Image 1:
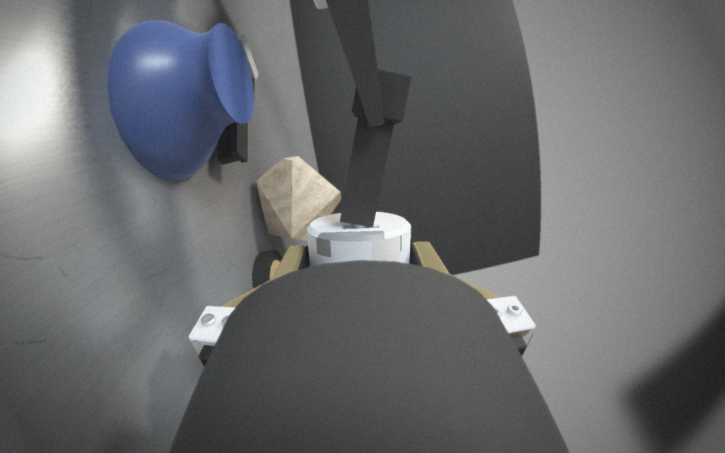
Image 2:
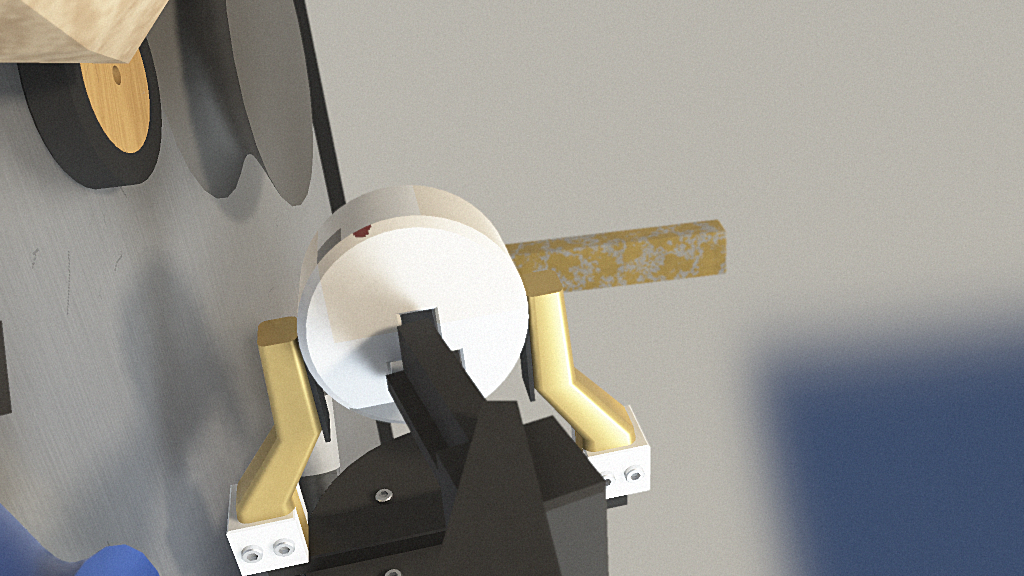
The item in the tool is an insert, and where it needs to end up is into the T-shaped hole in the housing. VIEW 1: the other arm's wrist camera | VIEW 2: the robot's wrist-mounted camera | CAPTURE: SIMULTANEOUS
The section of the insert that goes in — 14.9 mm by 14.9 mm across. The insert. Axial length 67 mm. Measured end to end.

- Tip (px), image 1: (356, 219)
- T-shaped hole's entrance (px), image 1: (360, 223)
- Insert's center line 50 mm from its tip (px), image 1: (377, 111)
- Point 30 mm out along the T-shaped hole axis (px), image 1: (358, 159)
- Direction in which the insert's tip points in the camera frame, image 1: [-0.18, 0.93, 0.31]
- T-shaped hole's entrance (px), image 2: (423, 344)
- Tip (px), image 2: (416, 352)
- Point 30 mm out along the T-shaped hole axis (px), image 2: (438, 418)
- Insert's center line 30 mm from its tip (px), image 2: (465, 427)
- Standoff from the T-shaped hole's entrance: 2.1 mm
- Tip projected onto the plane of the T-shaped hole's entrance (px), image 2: (416, 347)
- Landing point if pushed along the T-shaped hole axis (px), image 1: (357, 224)
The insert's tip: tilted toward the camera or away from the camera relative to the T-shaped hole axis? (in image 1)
Away
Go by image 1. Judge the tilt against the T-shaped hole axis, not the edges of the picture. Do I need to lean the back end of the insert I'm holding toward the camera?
No.
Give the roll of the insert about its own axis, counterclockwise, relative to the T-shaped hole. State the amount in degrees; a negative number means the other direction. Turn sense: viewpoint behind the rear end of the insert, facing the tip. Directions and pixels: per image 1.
-1
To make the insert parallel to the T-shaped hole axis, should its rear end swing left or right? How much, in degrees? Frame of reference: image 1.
Left, 12°
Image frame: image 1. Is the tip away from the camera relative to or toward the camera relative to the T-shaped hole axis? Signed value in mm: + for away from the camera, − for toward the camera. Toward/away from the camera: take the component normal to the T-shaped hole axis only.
-0.5
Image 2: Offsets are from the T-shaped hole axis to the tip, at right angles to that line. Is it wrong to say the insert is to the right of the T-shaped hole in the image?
Yes
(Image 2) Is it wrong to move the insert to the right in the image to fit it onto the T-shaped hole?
No
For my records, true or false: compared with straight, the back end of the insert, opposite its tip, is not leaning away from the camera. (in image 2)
False
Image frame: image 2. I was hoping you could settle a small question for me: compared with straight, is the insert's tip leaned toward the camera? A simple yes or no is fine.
Yes
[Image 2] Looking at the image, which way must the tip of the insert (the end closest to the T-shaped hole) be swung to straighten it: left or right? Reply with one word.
right
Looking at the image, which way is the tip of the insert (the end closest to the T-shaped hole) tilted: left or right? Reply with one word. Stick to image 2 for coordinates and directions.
left
